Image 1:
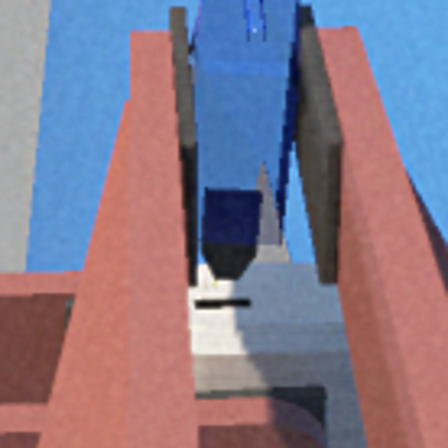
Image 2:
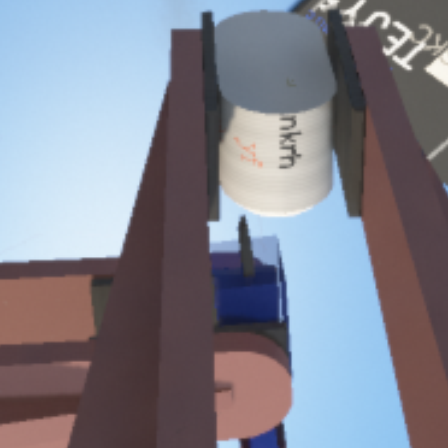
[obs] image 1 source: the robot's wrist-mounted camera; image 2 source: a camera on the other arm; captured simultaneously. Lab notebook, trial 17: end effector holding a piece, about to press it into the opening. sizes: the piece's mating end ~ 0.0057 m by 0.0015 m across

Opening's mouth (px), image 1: (222, 303)
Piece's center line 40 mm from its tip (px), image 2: (261, 435)

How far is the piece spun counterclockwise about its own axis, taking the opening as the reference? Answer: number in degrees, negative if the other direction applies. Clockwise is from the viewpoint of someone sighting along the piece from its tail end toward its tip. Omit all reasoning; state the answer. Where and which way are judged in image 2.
-2
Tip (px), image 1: (225, 279)
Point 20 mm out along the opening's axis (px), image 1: (224, 139)
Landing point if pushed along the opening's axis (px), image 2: (243, 188)

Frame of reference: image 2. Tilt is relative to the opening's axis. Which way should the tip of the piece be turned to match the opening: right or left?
Right
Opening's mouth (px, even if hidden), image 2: (263, 188)
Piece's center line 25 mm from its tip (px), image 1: (245, 55)
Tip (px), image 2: (243, 220)

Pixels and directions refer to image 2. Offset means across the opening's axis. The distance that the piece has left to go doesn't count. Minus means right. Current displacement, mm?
2.6 mm

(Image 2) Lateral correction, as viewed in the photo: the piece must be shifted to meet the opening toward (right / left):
Right

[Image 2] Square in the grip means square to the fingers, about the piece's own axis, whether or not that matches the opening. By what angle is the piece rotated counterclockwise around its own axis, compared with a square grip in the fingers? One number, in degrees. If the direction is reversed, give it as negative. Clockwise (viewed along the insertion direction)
-1
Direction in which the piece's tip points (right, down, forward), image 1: [-0.06, 0.93, 0.37]
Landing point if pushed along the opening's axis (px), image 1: (225, 318)

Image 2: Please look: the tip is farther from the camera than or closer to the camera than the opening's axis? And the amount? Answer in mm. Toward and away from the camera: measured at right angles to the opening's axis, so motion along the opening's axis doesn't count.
Closer, 0.1 mm

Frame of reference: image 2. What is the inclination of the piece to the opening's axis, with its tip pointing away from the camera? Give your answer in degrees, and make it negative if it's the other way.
-4

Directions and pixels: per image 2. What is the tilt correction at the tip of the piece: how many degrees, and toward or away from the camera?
4° away from the camera
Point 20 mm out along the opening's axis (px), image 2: (262, 312)

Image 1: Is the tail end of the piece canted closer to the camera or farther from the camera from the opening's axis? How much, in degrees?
Farther, 4°
